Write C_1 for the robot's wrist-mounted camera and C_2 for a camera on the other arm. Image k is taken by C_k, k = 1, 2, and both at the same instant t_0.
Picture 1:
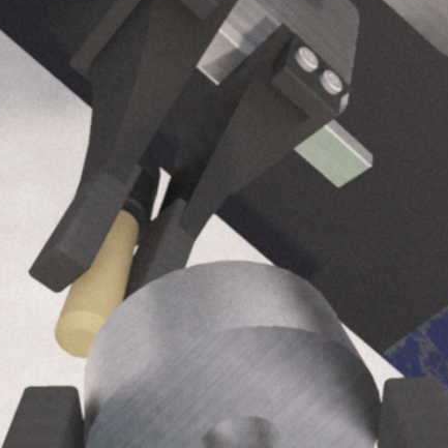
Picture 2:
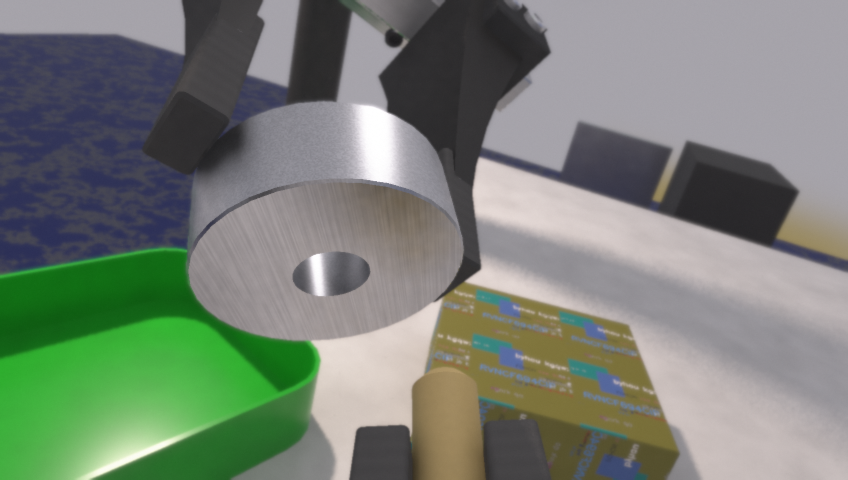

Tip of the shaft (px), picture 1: x=81, y=343
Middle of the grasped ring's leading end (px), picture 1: x=216, y=369
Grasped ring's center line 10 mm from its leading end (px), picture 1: x=233, y=430
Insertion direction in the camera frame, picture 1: [0.01, -0.44, 0.90]
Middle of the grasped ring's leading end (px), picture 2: x=331, y=275
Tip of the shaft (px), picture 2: x=443, y=377
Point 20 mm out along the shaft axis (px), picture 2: x=437, y=263
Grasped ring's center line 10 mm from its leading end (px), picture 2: x=325, y=213
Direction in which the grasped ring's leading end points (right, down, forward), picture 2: [0.18, 0.78, -0.60]
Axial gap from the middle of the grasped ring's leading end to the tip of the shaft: 7.0 mm
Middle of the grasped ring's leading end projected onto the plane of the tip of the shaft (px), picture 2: x=326, y=321
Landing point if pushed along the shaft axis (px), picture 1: x=216, y=335
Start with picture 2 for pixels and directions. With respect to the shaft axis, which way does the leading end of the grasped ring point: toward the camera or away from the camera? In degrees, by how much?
Away, 6°
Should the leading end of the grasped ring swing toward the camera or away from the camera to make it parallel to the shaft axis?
Toward
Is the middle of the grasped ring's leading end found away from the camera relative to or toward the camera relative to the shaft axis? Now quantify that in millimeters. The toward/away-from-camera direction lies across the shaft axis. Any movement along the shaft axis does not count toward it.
Toward, 12.2 mm
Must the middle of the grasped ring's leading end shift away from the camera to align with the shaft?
Yes
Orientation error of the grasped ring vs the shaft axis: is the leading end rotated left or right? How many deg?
Right, 10°
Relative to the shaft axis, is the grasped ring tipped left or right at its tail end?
Left
